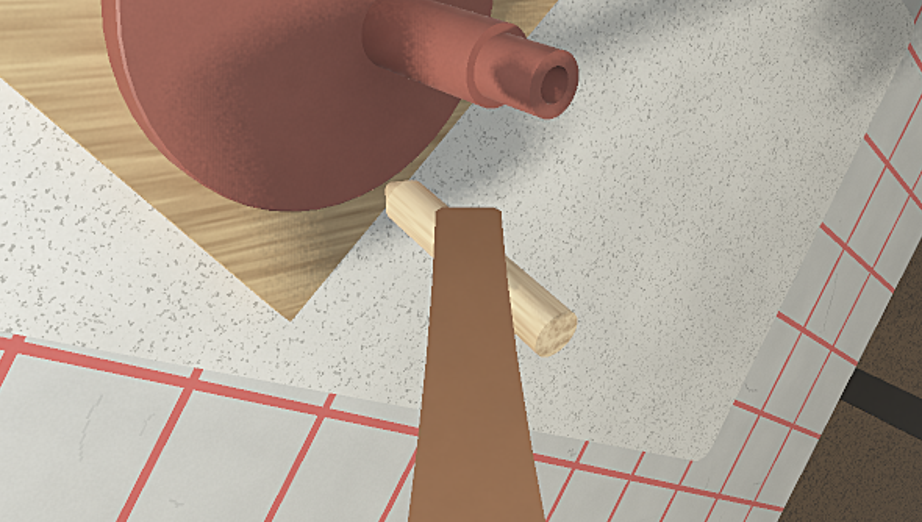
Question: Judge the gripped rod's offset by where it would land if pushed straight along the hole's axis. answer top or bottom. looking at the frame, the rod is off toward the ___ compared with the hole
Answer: bottom
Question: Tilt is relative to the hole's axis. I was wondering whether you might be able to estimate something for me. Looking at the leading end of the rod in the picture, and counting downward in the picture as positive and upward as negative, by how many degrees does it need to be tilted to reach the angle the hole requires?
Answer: +10°
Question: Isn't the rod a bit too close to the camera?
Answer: Yes
